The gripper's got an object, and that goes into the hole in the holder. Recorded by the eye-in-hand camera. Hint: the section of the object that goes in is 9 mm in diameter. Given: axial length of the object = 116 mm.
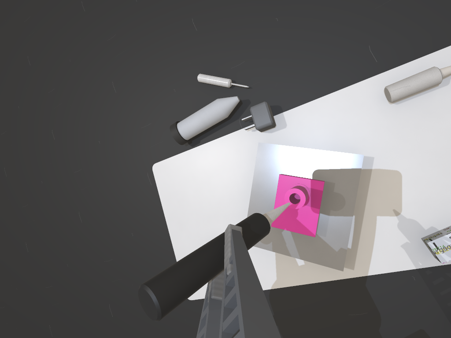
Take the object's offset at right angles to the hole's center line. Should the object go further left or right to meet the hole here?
left

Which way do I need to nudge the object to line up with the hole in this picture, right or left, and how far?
Left, 2.5 mm

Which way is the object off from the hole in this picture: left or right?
right

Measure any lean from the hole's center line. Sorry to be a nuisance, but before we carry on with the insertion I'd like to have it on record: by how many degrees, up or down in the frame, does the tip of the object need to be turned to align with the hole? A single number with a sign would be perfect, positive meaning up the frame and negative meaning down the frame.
-13°

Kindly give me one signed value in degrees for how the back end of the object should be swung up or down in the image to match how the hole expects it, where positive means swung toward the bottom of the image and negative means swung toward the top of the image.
-13°

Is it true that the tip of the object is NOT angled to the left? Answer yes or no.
yes

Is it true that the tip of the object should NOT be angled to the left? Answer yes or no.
no

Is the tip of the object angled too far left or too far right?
Too far right

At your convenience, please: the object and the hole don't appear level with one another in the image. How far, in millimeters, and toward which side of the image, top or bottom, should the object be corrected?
Toward the bottom, 3.5 mm
